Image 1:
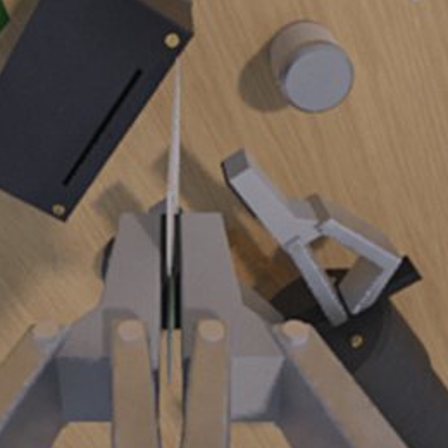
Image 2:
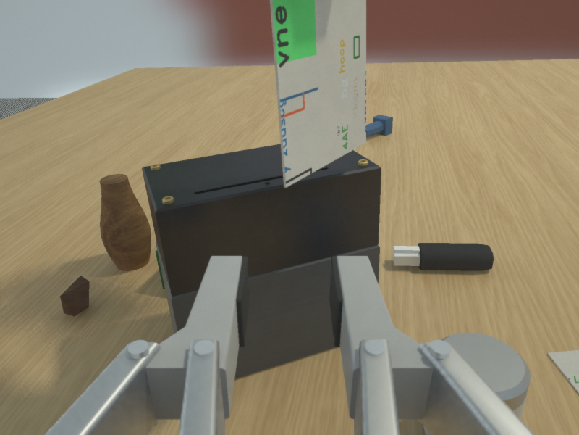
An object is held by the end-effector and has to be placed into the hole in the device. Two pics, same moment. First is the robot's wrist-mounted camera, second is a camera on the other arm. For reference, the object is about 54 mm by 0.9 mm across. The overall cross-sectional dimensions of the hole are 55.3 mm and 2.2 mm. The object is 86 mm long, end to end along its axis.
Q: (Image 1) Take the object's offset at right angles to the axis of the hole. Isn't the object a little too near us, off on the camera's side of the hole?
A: Yes
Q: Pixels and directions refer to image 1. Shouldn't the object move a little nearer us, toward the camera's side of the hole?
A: No
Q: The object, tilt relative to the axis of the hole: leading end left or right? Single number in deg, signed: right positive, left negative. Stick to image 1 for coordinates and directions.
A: 2
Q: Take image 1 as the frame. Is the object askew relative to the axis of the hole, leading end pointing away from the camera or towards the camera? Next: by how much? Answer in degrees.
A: Away, 1°
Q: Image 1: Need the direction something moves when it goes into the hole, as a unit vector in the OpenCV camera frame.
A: [0.00, -0.48, 0.88]
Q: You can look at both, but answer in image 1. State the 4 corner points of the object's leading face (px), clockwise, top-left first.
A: (176, 61), (179, 61), (178, 196), (176, 196)
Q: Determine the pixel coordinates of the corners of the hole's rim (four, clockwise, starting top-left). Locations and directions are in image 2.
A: (194, 191), (326, 167), (328, 168), (195, 194)
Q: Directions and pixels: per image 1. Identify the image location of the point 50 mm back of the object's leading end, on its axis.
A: (173, 210)
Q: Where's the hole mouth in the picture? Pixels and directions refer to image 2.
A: (264, 179)
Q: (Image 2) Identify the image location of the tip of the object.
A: (329, 162)
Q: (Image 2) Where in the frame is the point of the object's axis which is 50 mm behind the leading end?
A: (324, 11)
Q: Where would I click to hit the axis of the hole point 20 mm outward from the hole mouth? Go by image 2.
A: (260, 130)
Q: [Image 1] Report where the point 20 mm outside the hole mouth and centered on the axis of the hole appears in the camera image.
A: (94, 156)
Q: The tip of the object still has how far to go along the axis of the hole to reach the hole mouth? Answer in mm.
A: 11 mm
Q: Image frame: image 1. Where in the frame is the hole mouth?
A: (100, 130)
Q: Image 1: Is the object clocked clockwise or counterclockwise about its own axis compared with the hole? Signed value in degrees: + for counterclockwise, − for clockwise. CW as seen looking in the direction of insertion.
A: 33
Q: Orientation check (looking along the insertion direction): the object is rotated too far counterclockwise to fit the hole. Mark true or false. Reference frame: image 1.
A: True
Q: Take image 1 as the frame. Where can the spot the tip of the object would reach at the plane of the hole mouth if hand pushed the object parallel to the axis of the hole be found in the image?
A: (177, 120)
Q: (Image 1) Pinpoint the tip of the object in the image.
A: (177, 133)
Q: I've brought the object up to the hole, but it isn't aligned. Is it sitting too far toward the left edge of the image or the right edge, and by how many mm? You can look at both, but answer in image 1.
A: The right edge, 27 mm
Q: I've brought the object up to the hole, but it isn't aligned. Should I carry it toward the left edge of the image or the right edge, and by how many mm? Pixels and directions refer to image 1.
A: The left edge, 27 mm
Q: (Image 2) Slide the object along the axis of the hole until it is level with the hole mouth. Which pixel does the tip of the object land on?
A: (329, 190)
